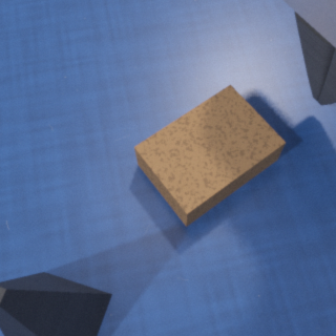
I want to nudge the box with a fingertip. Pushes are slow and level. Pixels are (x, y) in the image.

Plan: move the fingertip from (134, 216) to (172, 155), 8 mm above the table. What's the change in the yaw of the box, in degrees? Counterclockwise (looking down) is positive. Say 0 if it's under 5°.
-11
